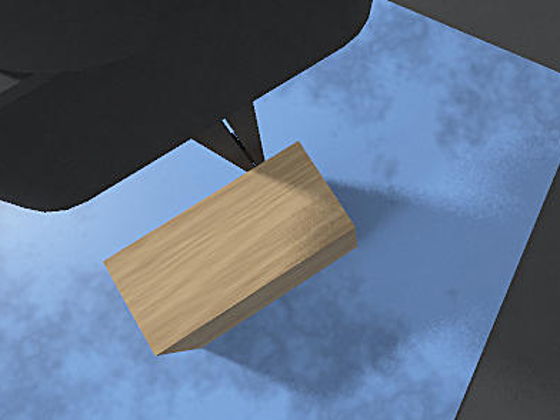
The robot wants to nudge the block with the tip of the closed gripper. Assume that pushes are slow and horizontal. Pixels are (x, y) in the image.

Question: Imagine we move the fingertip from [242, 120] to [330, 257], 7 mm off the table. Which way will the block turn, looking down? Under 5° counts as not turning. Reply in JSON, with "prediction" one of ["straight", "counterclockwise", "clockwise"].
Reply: {"prediction": "clockwise"}

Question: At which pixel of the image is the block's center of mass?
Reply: [245, 253]
